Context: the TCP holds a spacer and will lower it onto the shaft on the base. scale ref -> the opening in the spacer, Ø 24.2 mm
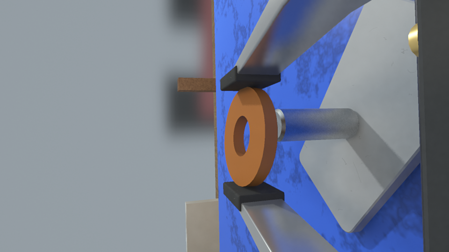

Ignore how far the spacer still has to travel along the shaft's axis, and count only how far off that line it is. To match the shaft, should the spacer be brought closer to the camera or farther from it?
Farther
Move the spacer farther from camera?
Yes
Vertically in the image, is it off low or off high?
Low
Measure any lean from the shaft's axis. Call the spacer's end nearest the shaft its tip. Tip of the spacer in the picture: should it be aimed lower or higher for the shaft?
higher
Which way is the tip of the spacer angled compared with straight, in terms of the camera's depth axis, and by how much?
Away from the camera, 5°
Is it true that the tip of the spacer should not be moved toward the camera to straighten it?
No
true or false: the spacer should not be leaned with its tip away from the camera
true
